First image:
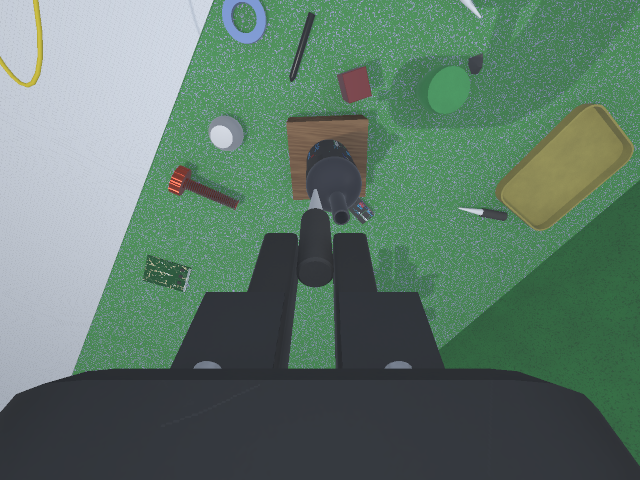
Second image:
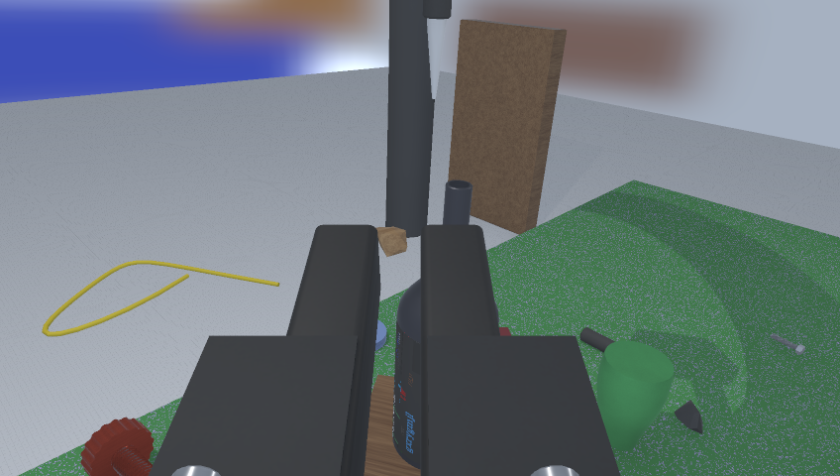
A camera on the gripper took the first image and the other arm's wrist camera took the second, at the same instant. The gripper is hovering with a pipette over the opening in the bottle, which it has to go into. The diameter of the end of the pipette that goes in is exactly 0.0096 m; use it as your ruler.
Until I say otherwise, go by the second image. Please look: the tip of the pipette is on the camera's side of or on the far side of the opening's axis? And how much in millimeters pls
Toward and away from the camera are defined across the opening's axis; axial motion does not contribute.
35.1 mm to the far side
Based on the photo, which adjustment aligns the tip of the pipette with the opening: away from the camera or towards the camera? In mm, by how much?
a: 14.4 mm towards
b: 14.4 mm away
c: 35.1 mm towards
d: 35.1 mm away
c
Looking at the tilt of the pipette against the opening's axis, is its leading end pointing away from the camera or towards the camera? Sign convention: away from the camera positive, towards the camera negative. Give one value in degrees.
2
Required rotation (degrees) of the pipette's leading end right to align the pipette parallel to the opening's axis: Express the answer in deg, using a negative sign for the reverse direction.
-1
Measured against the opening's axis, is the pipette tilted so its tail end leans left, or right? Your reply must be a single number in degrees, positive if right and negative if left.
-1
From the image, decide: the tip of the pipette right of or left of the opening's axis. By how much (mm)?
15.3 mm left
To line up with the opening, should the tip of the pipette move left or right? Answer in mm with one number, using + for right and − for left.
15.3
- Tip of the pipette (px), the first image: (315, 190)
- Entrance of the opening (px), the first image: (341, 217)
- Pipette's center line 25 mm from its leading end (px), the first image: (315, 208)
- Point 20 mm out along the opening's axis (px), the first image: (344, 230)
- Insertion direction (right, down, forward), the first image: [-0.05, -0.49, 0.87]
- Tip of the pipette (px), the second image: (433, 98)
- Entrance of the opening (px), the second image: (459, 184)
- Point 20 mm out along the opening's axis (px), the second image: (462, 142)
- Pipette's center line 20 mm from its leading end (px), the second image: (435, 57)
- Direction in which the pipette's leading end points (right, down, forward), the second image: [-0.02, 0.89, 0.46]
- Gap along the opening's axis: 32.0 mm
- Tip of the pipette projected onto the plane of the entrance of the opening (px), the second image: (430, 159)
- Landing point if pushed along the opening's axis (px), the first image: (314, 174)
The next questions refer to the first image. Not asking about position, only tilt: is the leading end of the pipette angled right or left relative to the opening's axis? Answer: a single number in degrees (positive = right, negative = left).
1
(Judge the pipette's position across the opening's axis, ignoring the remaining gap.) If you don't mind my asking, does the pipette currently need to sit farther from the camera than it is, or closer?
farther
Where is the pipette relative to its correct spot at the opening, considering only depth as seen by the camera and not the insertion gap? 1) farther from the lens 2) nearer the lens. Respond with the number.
2
